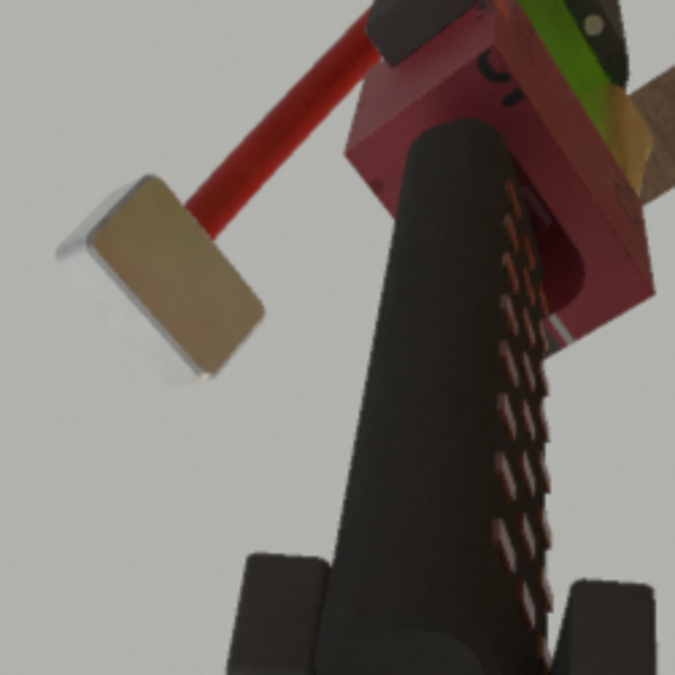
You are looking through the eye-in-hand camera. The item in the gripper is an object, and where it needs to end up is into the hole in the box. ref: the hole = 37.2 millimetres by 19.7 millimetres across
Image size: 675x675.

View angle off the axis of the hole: 25.7 degrees
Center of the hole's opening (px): (502, 235)
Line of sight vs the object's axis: 25.1 degrees
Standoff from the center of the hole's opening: 8.2 mm
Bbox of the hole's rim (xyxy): [416, 138, 584, 322]
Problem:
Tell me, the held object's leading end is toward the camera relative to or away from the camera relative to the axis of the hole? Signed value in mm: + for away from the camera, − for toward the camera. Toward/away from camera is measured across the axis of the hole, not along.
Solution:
-6.6
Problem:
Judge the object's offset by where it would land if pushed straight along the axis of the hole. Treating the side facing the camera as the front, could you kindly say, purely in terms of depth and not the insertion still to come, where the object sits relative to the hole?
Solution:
In front of it
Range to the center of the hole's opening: 22.8 cm
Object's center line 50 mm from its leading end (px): (464, 376)
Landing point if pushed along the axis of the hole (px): (477, 198)
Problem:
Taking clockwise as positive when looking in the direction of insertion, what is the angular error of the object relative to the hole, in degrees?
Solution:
18.1°
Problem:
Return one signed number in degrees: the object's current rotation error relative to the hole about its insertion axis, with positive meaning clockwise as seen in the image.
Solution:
18.1
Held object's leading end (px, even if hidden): (476, 219)
